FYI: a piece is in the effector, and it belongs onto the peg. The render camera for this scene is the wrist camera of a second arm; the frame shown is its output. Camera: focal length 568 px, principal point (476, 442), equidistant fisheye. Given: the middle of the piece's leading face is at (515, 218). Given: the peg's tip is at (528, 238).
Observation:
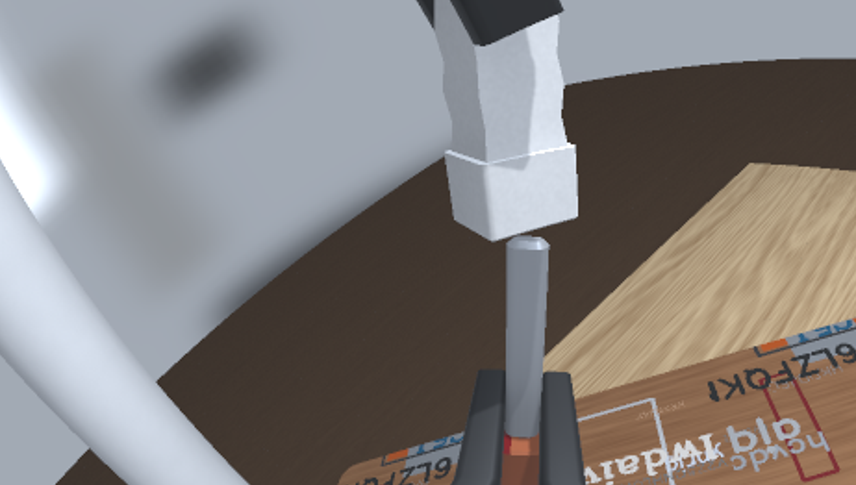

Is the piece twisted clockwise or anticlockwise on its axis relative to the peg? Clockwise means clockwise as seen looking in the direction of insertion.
anticlockwise
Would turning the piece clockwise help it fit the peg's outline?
Yes.
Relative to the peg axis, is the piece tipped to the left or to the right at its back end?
left
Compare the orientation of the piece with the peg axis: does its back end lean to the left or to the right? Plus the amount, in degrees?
5 degrees left
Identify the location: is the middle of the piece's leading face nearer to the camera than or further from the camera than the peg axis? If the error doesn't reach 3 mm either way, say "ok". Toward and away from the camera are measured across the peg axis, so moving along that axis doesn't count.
nearer
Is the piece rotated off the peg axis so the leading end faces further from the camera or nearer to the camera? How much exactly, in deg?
1 degree further
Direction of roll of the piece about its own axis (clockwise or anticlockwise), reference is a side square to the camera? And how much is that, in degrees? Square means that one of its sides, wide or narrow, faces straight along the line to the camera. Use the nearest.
30 degrees anticlockwise
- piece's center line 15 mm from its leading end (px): (505, 117)
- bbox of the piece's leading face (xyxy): [452, 197, 580, 243]
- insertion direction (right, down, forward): [0.02, 0.74, 0.68]
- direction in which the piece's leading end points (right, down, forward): [0.11, 0.73, 0.68]
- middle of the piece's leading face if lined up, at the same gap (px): (528, 201)
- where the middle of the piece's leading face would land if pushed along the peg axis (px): (515, 257)
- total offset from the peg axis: 8.0 mm
